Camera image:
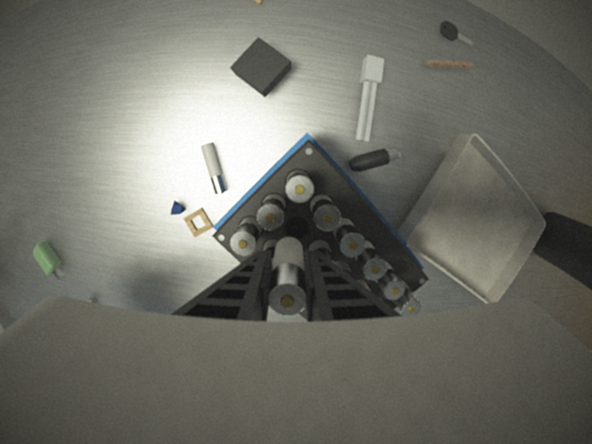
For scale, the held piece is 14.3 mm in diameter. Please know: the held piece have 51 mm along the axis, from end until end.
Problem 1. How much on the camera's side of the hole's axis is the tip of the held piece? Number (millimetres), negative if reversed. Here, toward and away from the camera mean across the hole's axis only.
-1.4

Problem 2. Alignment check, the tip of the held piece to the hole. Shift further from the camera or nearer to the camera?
nearer

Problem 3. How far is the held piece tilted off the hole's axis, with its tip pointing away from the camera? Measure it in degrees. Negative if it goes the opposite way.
0
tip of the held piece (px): x=289, y=249
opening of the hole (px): x=297, y=228
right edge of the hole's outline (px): x=308, y=228
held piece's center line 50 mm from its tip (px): x=287, y=300
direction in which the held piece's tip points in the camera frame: [0.00, -0.27, 0.96]
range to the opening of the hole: 17.1 cm
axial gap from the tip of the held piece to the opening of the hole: 32.0 mm
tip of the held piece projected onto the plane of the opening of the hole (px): x=289, y=231
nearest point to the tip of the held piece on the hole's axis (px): x=298, y=246
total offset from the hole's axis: 5.2 mm
